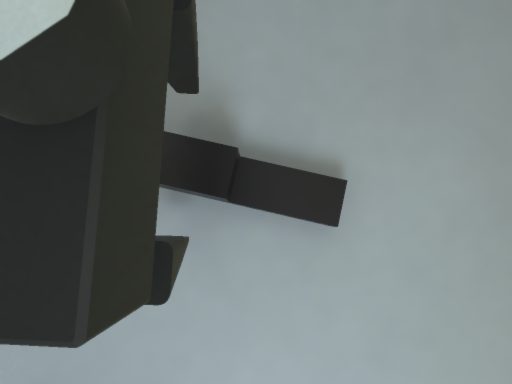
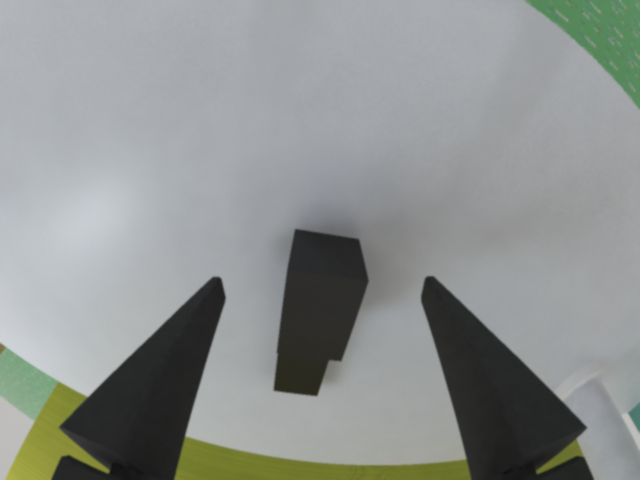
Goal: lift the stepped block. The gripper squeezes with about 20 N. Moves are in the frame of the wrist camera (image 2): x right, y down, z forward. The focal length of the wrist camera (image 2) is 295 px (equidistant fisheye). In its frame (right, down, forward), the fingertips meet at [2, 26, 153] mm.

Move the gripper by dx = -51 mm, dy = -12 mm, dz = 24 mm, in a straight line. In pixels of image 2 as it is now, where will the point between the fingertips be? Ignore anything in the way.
[240, 262]

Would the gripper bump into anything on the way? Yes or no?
Yes
